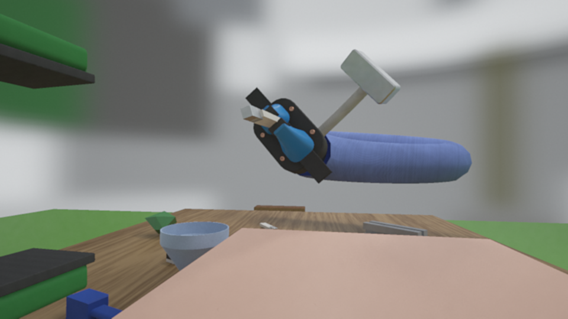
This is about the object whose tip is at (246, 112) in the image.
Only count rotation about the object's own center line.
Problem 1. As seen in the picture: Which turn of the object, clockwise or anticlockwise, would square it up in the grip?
Anticlockwise
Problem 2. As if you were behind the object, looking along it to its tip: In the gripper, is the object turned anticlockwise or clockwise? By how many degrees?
Anticlockwise, 26 degrees
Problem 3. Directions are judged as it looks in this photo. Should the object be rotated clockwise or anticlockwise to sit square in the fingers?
Anticlockwise
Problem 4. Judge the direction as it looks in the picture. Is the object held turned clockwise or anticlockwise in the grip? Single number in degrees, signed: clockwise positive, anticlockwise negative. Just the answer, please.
26
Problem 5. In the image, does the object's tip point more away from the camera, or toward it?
Toward
